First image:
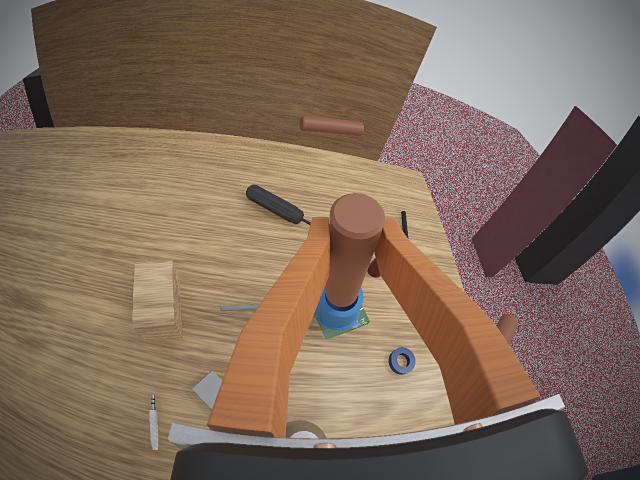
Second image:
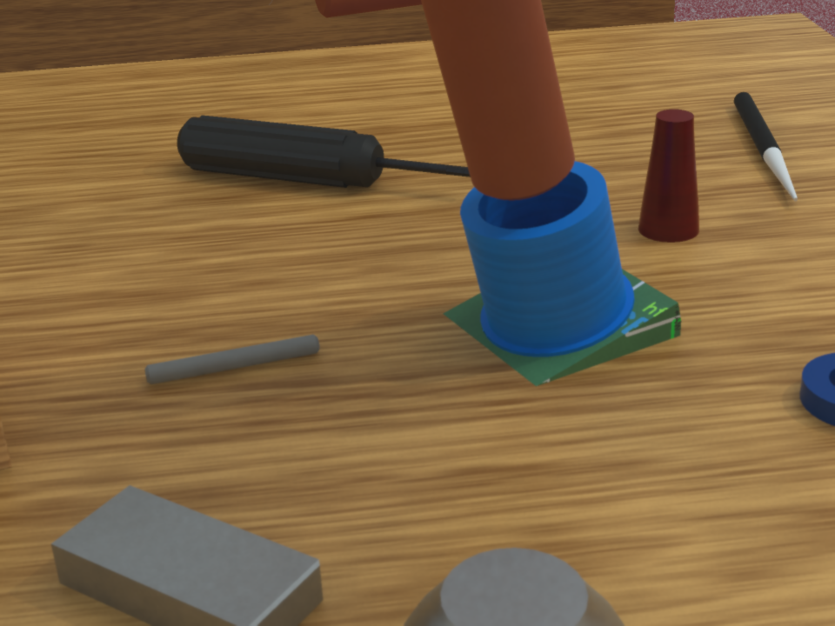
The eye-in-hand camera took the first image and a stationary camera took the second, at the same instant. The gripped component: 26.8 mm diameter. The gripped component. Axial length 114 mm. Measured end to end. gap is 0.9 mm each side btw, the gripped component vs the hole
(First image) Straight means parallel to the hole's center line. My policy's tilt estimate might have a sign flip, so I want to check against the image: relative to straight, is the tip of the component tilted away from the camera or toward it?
The tip is tilted away from the camera.
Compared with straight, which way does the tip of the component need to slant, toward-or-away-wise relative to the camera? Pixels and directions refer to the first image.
Toward the camera
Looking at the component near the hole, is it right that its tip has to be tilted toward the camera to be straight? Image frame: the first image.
Yes
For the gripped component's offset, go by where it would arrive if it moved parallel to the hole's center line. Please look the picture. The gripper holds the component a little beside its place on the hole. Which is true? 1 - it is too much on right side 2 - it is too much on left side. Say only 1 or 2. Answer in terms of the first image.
2
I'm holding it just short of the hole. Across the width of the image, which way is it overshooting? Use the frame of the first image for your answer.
To the left.
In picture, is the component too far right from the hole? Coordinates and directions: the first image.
No
